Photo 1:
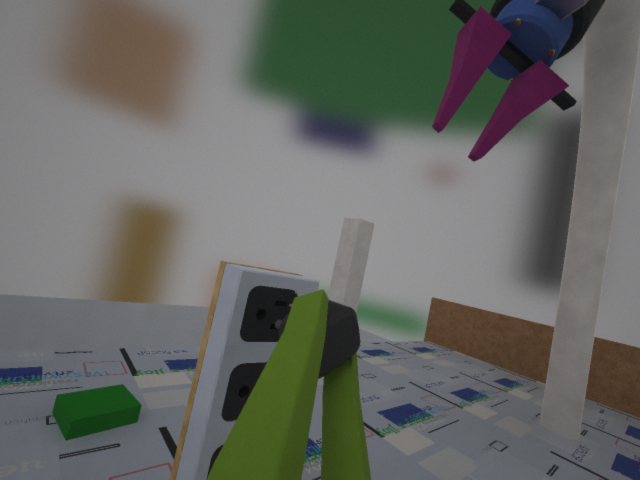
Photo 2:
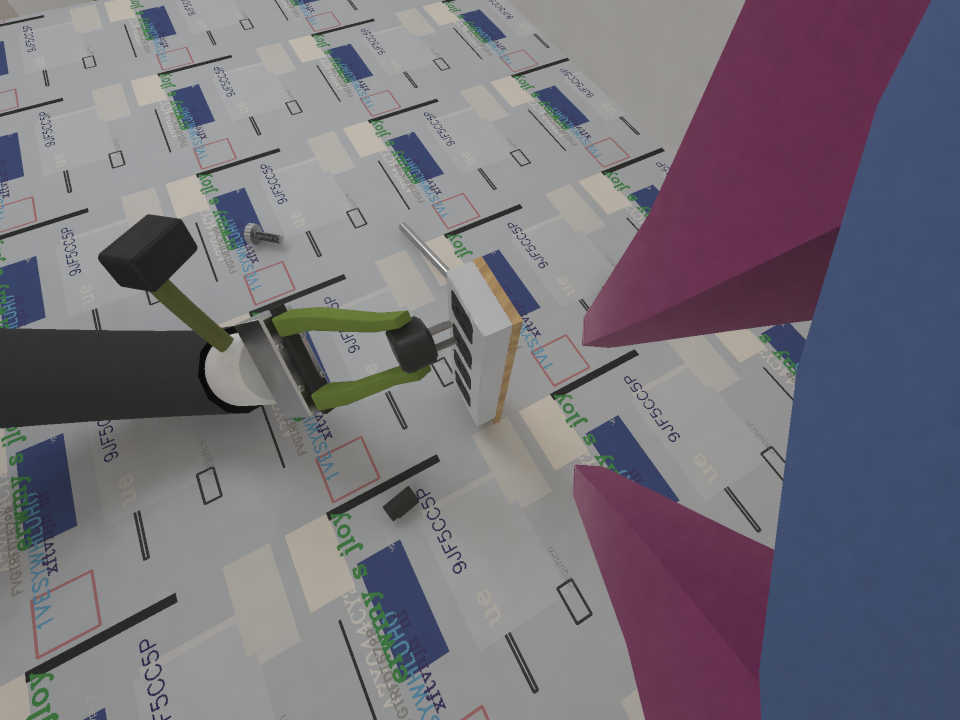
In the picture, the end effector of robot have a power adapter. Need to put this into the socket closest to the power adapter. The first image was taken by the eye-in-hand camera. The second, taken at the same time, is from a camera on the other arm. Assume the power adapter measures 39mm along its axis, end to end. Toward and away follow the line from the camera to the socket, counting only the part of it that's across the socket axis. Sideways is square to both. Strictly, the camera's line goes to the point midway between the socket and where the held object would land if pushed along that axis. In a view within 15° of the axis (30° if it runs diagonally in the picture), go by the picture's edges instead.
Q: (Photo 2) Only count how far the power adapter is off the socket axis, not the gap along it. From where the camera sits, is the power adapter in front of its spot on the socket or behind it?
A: in front
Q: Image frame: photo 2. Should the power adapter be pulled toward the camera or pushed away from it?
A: pushed
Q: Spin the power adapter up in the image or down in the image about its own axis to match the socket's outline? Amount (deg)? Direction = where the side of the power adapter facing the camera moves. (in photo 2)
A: down, 28°
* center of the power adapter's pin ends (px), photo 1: [287, 318]
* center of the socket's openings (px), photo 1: [270, 314]
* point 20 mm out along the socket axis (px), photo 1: [291, 325]
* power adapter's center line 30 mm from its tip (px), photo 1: [324, 337]
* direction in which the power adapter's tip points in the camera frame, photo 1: [-0.63, -0.08, 0.77]
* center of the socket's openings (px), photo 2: [461, 317]
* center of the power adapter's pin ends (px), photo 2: [450, 328]
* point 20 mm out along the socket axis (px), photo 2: [433, 329]
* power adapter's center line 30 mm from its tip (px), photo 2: [406, 346]
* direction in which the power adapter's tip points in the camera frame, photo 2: [0.89, -0.40, 0.23]
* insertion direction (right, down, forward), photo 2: [0.89, -0.40, 0.23]
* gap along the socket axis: 10 mm
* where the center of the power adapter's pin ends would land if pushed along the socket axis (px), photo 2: [464, 322]
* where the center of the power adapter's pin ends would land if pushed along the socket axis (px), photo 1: [277, 313]
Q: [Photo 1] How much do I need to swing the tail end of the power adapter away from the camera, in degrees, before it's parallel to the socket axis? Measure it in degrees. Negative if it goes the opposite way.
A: 0
